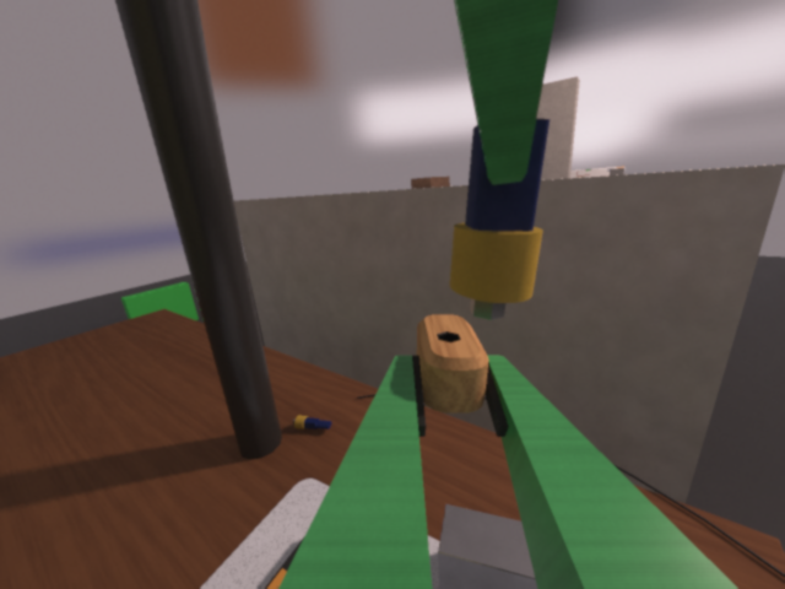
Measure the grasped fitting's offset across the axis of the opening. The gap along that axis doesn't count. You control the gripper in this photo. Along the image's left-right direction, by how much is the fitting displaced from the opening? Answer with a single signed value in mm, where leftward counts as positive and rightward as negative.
-8.3 mm
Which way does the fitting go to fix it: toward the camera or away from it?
Away from the camera, 29.0 mm.
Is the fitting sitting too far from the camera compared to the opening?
No
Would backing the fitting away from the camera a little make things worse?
No
